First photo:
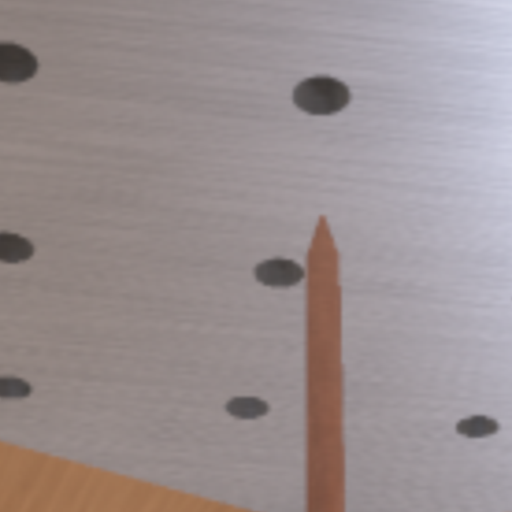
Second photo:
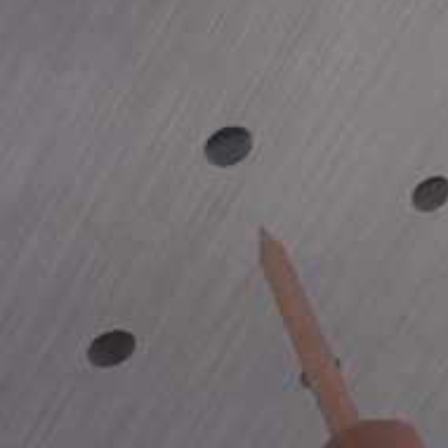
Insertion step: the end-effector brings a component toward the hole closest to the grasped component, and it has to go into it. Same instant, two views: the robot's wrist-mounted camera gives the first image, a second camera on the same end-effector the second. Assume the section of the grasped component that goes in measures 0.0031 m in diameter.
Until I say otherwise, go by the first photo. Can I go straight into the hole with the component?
Yes. It's lined up and straight, so push it straight in.
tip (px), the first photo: (322, 216)
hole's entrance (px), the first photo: (321, 96)
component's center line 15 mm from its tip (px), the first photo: (324, 357)
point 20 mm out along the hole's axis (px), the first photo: (321, 258)
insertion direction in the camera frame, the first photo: [0.01, -0.69, 0.73]
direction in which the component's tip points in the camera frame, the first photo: [0.00, -0.69, 0.73]
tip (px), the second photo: (261, 228)
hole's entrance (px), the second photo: (228, 146)
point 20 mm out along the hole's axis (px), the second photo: (274, 257)
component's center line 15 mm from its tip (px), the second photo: (302, 324)
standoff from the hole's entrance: 15.4 mm
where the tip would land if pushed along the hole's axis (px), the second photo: (227, 146)
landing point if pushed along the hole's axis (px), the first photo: (322, 94)
